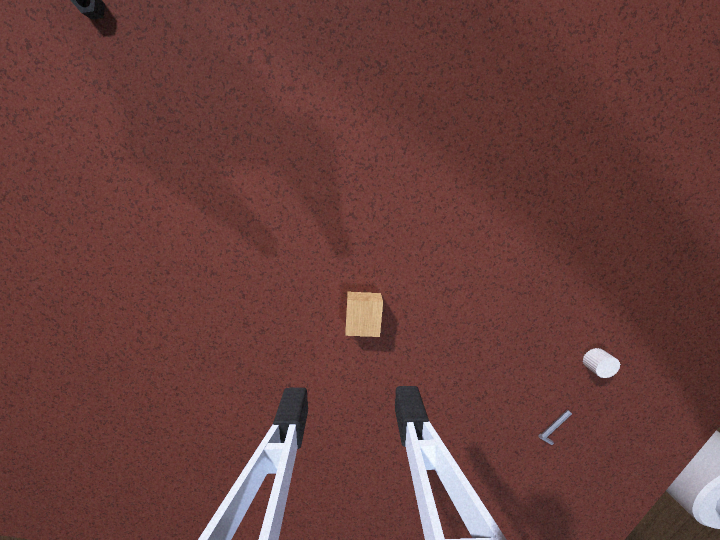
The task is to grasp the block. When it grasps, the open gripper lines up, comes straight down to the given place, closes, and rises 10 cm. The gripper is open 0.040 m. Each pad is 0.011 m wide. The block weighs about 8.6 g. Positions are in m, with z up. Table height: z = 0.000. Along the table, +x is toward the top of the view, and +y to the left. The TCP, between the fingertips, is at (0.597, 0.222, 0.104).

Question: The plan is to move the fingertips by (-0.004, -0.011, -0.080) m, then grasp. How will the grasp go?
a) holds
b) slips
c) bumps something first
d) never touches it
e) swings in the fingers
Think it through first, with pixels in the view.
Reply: Open fingertips: (338, 323) and (392, 323)
Their height above the table: 0.025 m
Way in: clear.
Between the pads: nothing. They close 0.007 m short of it.
Answer: d
